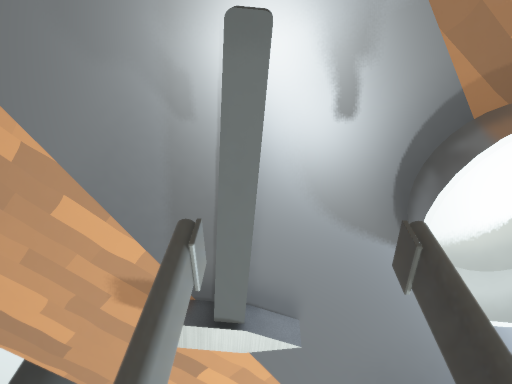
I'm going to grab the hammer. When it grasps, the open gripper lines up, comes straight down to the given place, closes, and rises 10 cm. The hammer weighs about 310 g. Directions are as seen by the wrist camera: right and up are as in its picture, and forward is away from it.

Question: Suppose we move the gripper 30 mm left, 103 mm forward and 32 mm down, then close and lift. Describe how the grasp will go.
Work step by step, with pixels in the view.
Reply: Open fingertips: (179, 270) and (283, 271)
Their height above the table: 10 mm
Way in: clear.
The fingers overlap it by 7 mm from their tips.
Width at the pads: 21 mm
Once gripped, the pads press on it head-on.
Weight: about 310 g
Center of mass: (226, 313), 38 mm horizontally from the middle of where it's gripped
The pads can hold that.
Answer: It's held firmly, and lifts cleanly.

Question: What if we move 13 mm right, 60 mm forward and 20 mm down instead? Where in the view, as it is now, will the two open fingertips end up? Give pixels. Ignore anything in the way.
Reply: (246, 263) and (375, 265)

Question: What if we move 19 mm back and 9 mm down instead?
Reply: (195, 282) and (421, 285)

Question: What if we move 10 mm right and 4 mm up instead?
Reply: (232, 228) and (424, 230)

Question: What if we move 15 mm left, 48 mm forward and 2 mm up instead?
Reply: (186, 223) and (323, 224)

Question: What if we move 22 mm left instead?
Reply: (141, 241) and (331, 243)

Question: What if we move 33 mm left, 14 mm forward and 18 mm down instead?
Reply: (122, 284) and (293, 287)
